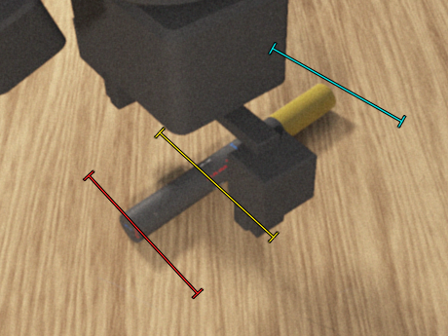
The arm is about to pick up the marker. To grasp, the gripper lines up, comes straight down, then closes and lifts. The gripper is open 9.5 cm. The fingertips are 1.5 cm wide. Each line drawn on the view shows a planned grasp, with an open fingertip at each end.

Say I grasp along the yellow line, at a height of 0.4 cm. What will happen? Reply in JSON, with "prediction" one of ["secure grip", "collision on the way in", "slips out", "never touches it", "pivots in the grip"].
{"prediction": "secure grip"}
